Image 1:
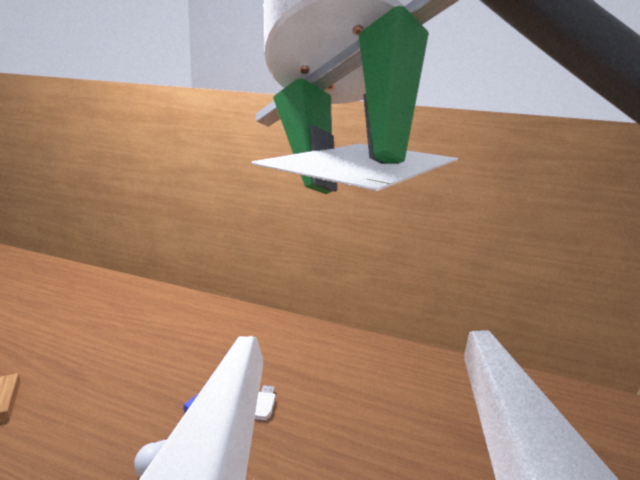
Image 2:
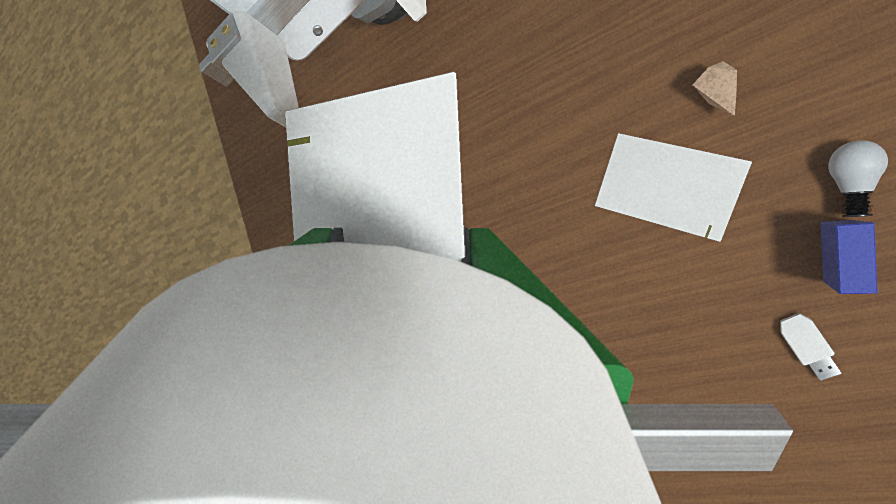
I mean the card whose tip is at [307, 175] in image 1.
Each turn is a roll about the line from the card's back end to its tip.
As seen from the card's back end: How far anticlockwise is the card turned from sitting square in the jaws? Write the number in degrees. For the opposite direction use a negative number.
29.8

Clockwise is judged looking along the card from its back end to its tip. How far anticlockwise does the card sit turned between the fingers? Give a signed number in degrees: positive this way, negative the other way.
29.8

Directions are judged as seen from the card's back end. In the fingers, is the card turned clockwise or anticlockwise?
anticlockwise

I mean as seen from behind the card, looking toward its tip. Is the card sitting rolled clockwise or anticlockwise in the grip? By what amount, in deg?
anticlockwise, 29.8°
